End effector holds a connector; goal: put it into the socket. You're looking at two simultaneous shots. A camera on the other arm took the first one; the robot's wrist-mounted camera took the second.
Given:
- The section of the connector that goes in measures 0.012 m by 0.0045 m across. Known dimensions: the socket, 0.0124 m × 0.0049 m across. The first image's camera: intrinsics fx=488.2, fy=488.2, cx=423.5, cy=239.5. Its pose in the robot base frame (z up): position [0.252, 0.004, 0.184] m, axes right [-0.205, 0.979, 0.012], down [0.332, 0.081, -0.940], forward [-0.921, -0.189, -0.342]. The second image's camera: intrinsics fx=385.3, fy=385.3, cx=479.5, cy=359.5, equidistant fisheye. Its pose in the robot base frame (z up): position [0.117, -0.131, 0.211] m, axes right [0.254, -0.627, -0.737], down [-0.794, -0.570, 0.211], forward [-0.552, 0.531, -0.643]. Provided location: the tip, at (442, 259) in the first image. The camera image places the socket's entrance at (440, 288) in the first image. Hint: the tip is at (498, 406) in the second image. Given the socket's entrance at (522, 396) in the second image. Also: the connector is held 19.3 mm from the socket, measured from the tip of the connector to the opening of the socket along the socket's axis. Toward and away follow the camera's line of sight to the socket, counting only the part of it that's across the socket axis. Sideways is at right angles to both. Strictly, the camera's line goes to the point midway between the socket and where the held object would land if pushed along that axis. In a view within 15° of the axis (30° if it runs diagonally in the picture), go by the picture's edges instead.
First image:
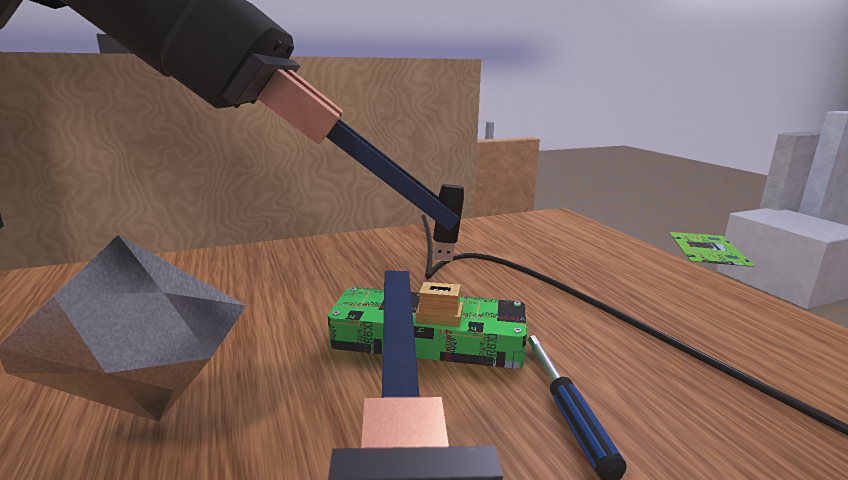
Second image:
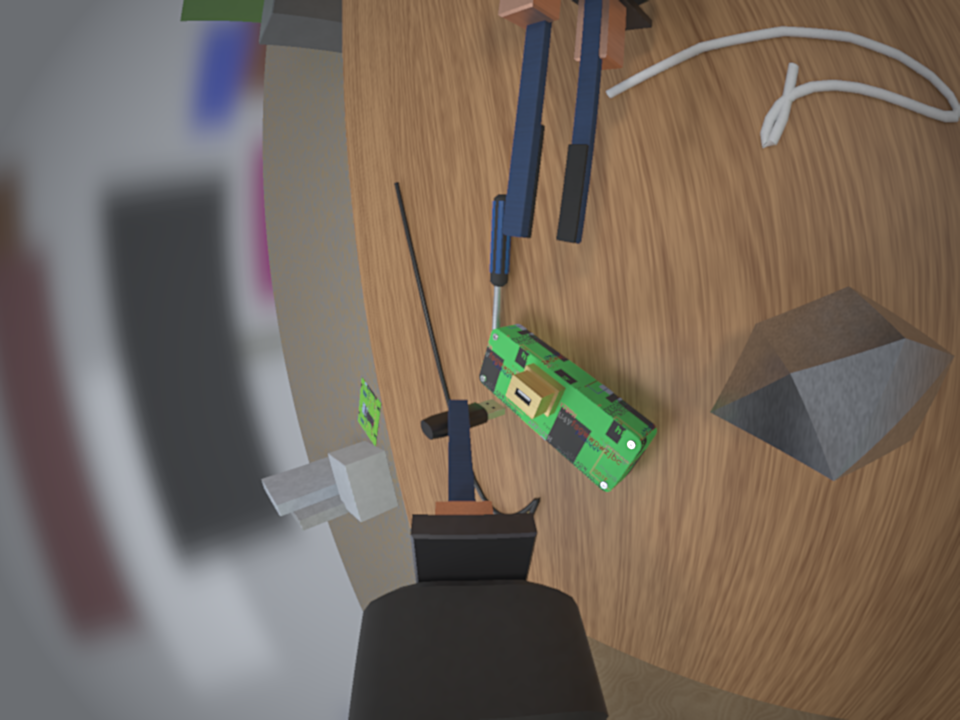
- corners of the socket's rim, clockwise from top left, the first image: (431, 286), (450, 287), (449, 291), (429, 289)
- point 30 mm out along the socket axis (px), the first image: (441, 242)
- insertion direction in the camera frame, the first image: [-0.01, 0.94, 0.34]
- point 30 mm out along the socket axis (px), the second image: (485, 412)
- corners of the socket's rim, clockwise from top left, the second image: (516, 387), (531, 400), (528, 406), (514, 393)
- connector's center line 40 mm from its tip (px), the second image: (435, 427)
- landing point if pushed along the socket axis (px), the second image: (521, 396)
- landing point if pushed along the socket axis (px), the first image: (441, 288)
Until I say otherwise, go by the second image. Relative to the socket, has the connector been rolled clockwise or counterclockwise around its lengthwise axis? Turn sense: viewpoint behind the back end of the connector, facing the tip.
counterclockwise
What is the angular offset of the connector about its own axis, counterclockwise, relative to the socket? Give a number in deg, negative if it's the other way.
+15.1
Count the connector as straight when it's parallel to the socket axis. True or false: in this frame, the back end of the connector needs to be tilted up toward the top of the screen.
False
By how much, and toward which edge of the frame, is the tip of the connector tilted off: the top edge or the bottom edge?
3.2° toward the bottom edge
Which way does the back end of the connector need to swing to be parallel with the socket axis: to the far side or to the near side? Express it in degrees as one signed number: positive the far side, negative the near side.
-5.8
